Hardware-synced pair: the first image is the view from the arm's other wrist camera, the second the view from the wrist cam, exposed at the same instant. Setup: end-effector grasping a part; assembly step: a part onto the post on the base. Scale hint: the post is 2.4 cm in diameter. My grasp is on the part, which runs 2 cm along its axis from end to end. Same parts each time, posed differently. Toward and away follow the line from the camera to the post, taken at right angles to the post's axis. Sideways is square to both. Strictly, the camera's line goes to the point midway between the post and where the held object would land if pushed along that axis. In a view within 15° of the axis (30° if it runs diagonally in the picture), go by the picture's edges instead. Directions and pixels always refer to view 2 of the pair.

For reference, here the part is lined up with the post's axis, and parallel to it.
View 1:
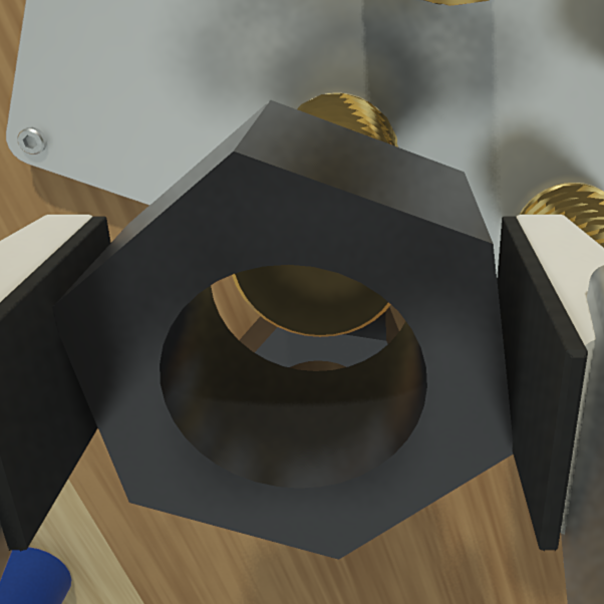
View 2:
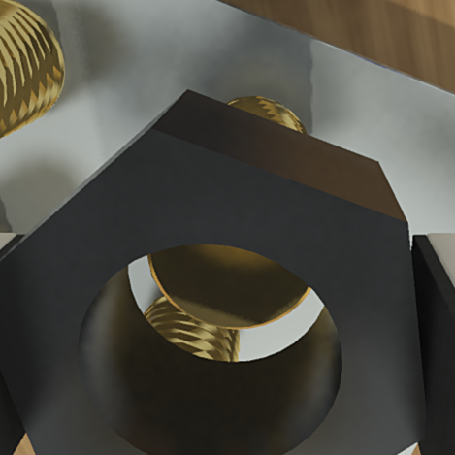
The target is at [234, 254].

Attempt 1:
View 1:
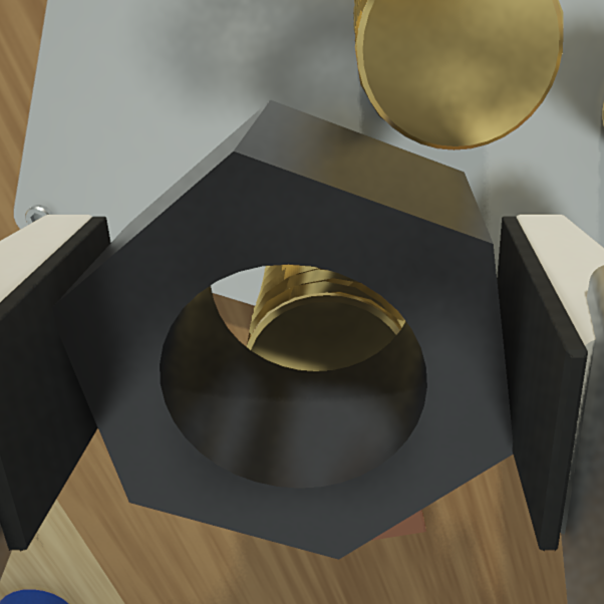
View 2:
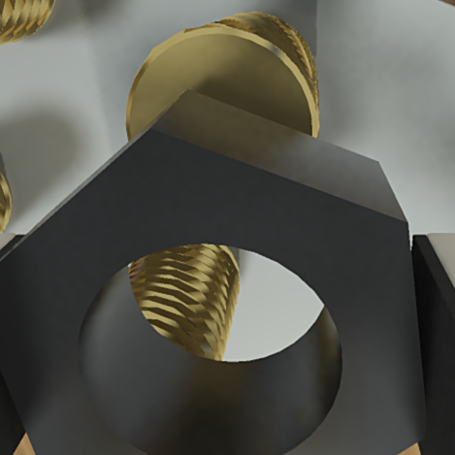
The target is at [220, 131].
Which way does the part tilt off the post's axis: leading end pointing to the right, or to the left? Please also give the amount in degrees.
left, 2°
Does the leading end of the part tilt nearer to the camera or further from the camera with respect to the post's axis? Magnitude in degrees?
0°
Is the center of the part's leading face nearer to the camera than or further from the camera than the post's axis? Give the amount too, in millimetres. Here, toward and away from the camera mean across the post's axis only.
further, 14 mm
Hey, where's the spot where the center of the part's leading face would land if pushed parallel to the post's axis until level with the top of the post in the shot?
[234, 257]
